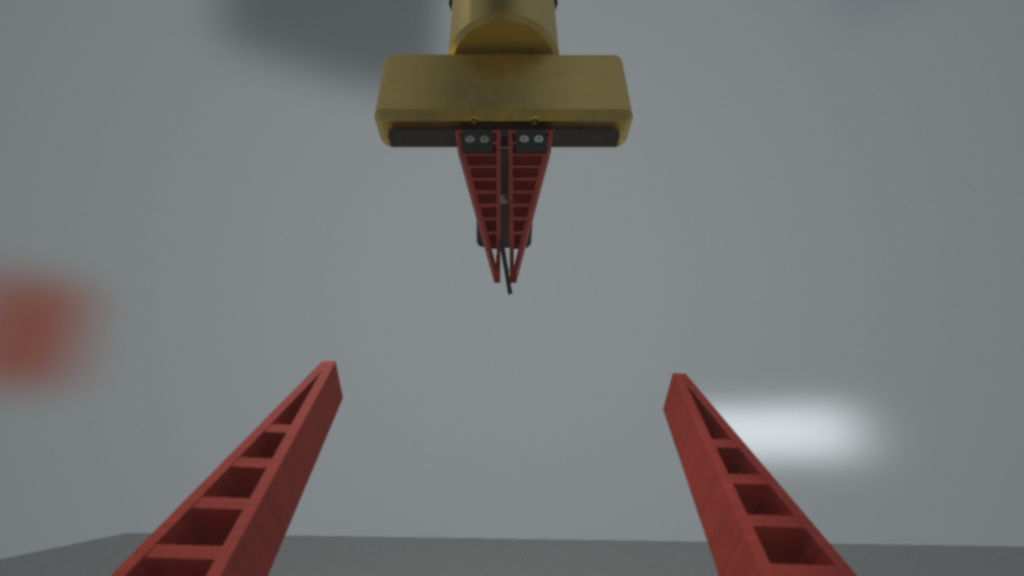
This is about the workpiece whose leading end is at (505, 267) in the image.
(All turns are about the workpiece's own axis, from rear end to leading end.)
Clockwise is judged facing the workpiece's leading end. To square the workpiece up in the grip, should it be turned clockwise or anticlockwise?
Clockwise

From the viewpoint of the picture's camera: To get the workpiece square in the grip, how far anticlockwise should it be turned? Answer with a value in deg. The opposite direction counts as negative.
-9

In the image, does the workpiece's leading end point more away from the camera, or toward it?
Toward
